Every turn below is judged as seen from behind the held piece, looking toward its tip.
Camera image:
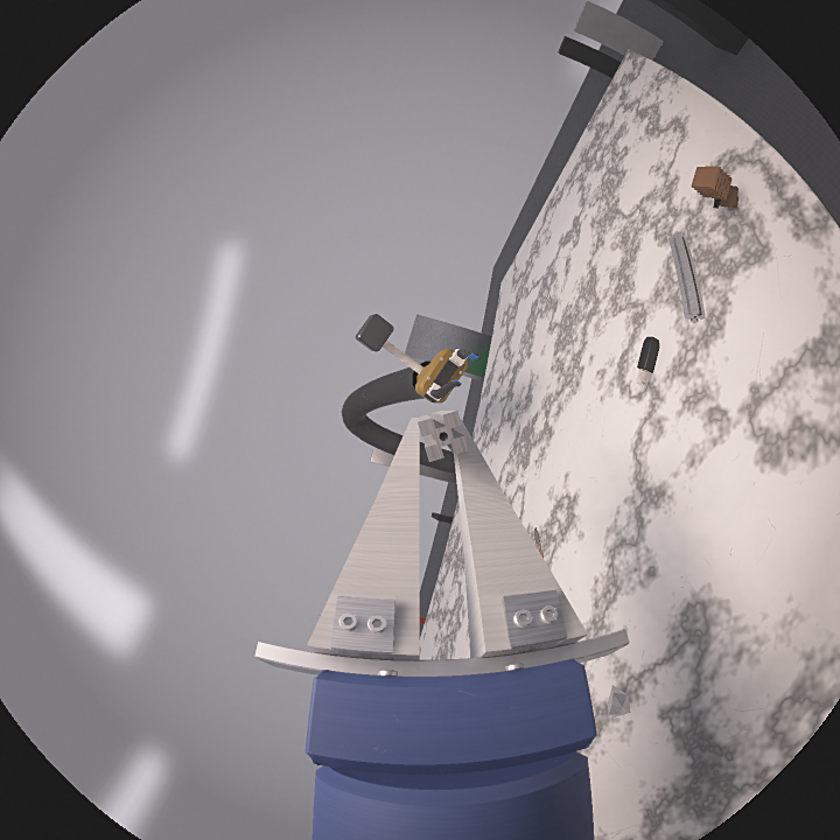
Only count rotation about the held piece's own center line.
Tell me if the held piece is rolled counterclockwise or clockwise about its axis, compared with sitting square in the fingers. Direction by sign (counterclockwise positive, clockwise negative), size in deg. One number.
16.5
